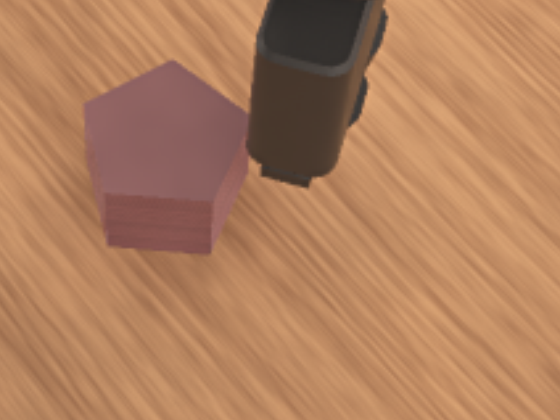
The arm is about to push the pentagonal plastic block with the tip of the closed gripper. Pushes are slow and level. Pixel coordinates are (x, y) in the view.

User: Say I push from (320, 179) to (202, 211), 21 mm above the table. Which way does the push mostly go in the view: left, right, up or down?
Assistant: left

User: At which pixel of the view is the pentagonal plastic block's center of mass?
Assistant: (165, 162)

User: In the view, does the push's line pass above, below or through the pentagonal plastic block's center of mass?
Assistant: Below it

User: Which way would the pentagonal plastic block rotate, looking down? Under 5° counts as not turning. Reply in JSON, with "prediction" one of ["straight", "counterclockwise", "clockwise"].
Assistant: {"prediction": "clockwise"}
